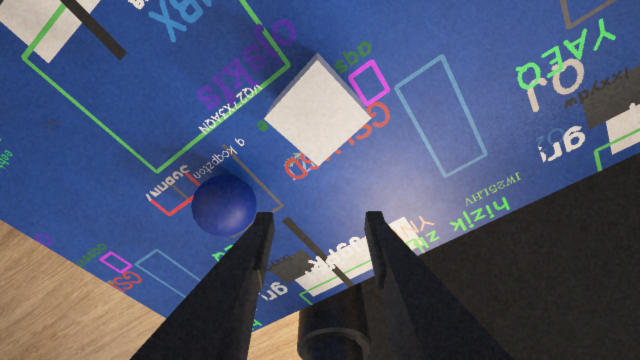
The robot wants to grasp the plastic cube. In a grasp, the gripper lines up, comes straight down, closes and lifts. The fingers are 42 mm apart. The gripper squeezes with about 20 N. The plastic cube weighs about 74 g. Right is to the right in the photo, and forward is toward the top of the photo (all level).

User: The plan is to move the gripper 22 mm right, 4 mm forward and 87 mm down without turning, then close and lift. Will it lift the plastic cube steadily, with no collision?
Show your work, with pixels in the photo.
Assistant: Open fingertips: (320, 142) and (377, 141)
Their height above the table: 9 mm
Way in: a finger hits the plastic cube at (318, 155).
Answer: No

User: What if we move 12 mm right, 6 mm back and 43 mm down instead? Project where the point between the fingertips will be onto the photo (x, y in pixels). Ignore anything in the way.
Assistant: (338, 183)

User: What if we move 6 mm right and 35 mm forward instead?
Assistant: (334, 150)

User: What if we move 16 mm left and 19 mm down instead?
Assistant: (288, 197)

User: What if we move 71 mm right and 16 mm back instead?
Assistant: (462, 246)
